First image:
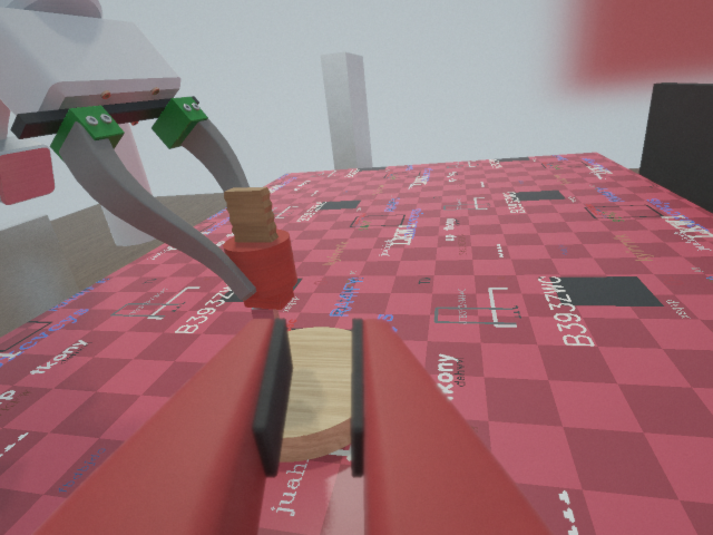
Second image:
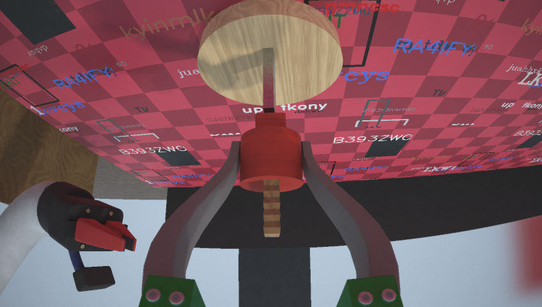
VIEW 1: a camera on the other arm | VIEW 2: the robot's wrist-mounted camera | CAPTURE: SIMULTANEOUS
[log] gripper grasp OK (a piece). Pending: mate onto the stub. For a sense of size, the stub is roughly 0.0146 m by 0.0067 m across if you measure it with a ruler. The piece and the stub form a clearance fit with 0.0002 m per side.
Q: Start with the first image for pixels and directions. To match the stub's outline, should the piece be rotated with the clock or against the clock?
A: against

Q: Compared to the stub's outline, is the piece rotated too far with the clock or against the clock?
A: with

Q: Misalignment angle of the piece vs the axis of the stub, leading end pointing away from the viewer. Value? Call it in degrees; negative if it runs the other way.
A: 0

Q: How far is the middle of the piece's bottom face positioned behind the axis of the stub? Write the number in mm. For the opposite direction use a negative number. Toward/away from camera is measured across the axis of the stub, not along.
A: -2.4

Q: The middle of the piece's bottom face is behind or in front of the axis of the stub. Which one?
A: In front

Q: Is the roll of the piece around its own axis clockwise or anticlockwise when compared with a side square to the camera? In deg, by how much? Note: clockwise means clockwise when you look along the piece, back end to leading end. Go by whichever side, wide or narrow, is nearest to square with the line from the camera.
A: Clockwise, 35°

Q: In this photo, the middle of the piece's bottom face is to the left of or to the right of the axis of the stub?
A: Right

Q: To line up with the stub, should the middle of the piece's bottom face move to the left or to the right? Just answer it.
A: Left
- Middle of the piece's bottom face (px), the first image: (269, 301)
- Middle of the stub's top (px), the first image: (263, 306)
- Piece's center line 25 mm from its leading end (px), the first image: (261, 264)
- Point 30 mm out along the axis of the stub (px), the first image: (253, 262)
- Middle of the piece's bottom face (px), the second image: (270, 122)
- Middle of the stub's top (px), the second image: (269, 113)
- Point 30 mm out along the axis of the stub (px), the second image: (270, 159)
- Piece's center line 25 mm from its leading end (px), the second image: (271, 159)
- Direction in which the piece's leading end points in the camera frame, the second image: [-0.01, -0.93, 0.36]
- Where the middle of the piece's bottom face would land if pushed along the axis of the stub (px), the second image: (270, 117)
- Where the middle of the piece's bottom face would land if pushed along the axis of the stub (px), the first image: (271, 306)

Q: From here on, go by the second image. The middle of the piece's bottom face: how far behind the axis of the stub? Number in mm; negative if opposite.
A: +4.8

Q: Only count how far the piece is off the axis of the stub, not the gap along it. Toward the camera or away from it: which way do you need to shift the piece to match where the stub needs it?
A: Toward
